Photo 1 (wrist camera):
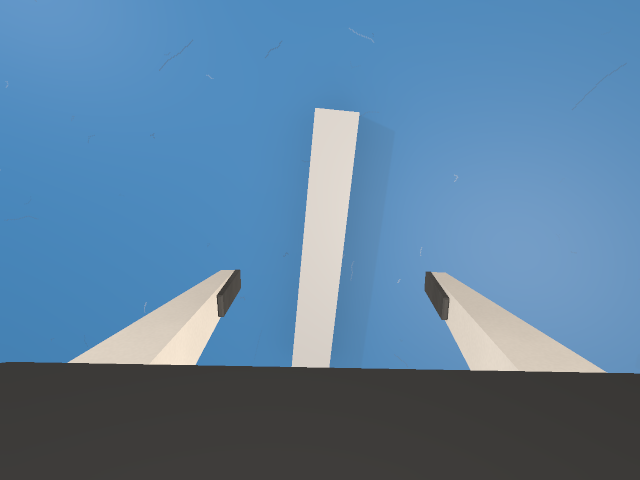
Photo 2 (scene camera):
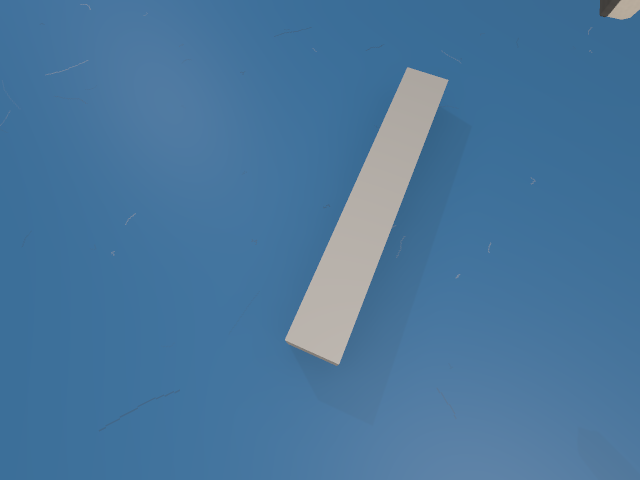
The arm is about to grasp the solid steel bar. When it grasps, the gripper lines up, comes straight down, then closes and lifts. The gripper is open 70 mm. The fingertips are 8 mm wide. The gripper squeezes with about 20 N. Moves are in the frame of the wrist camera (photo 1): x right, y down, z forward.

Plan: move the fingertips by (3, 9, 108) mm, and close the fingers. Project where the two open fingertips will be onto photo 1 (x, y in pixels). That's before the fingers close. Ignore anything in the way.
(277, 276) and (384, 277)

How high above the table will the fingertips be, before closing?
9 mm

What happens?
It's held firmly, and lifts cleanly.

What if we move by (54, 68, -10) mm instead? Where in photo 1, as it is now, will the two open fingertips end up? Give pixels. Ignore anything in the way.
(385, 469) and (584, 474)

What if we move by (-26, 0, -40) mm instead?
(122, 292) and (370, 295)

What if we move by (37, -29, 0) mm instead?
(336, 203) and (521, 204)

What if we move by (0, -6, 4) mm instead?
(243, 262) and (421, 264)
